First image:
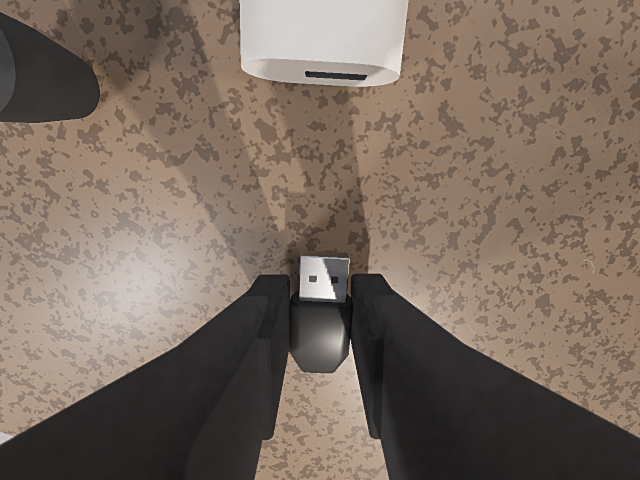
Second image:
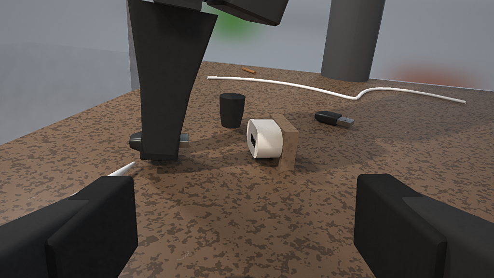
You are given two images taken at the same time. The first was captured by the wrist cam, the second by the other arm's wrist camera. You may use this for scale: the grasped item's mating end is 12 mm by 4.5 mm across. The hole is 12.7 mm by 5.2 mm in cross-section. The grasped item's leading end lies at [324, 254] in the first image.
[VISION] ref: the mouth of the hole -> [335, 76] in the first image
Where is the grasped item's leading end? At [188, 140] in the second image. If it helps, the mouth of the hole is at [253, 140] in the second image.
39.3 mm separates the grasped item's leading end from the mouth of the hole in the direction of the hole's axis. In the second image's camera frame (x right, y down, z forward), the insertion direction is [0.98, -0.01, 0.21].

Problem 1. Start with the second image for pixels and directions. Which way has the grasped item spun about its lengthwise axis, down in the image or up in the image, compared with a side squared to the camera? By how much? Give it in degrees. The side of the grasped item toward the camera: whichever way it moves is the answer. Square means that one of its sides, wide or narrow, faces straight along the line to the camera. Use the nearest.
down, 23 degrees
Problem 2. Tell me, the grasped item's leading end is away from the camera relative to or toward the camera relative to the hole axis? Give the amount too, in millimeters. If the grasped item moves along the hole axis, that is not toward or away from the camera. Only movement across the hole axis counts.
toward, 0.2 mm
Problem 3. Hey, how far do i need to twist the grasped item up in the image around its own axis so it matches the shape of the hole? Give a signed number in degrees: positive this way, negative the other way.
0
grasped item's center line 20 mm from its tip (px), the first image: [320, 325]
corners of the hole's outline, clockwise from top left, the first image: [304, 70], [368, 74], [364, 80], [305, 77]
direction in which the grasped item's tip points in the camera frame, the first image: [0.05, -0.96, -0.29]
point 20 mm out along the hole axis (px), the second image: [221, 140]
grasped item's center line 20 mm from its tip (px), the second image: [153, 141]
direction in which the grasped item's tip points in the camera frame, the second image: [0.98, 0.00, 0.21]
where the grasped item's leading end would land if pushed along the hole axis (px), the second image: [253, 140]
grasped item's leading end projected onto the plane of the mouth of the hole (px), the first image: [336, 75]
